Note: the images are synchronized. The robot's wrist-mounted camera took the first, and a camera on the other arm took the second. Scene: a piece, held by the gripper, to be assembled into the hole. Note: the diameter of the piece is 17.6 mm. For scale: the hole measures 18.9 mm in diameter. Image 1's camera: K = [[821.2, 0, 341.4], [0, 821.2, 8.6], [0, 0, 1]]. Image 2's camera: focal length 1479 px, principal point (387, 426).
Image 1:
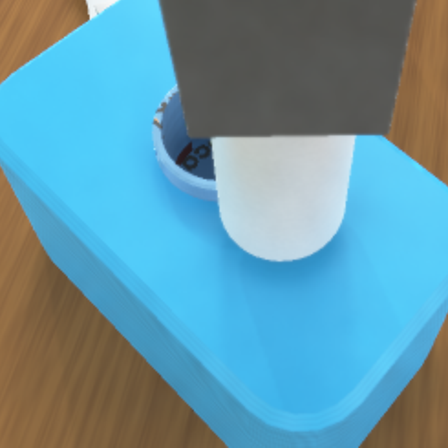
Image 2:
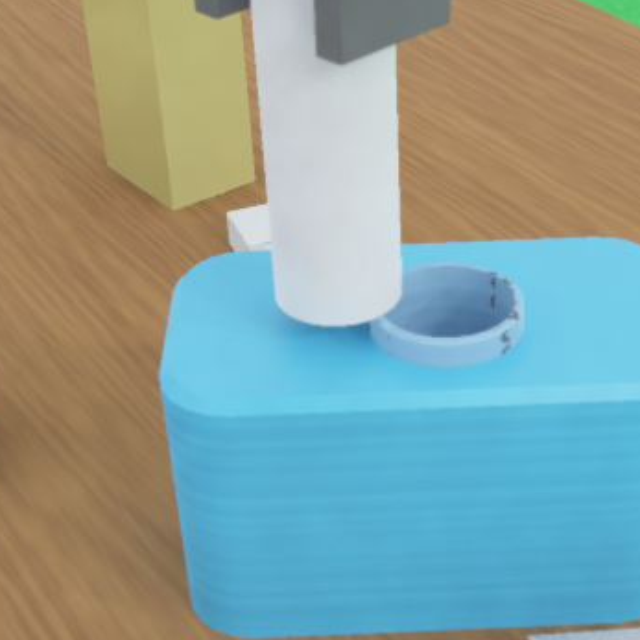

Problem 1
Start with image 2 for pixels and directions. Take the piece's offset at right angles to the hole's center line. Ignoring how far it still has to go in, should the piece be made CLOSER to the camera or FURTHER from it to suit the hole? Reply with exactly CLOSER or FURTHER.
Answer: CLOSER
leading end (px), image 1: (282, 200)
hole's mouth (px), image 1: (224, 123)
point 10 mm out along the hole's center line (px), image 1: (221, 85)
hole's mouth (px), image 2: (446, 300)
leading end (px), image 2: (338, 291)
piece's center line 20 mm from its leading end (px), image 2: (331, 161)
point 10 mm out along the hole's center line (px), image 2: (446, 236)
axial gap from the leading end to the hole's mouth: 0.2 mm
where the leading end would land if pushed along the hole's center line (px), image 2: (338, 292)
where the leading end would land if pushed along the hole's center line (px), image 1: (282, 200)
